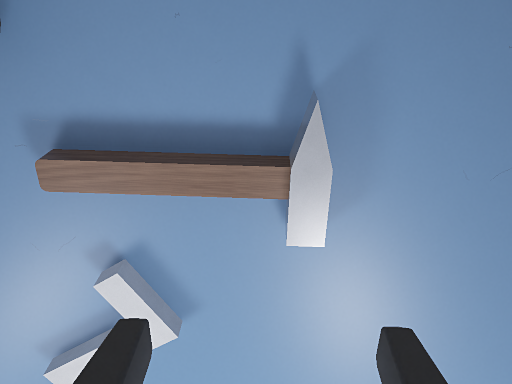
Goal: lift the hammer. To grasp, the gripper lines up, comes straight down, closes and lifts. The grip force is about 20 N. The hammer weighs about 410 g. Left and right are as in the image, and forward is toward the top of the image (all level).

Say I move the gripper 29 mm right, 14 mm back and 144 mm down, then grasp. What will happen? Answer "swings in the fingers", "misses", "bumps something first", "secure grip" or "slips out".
misses

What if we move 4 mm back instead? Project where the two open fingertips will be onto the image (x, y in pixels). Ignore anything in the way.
[152, 346] and [376, 353]

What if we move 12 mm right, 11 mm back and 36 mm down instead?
[217, 277] and [383, 282]

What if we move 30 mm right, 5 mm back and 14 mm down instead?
[271, 311] and [473, 318]

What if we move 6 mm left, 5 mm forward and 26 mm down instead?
[151, 254] and [338, 259]

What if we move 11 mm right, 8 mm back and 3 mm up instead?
[193, 369] and [421, 377]
